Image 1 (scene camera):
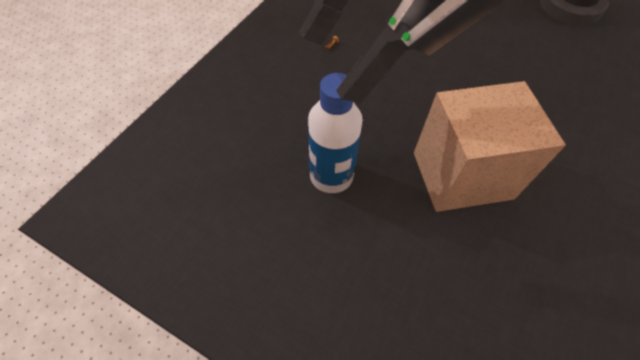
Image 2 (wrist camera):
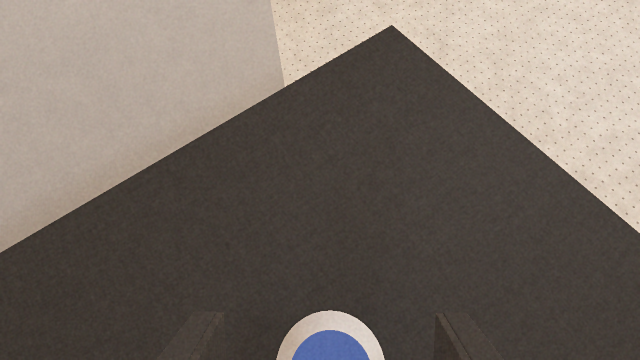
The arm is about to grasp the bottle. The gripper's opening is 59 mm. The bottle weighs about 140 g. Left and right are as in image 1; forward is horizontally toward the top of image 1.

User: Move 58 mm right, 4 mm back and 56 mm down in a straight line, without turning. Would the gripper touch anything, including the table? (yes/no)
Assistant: no
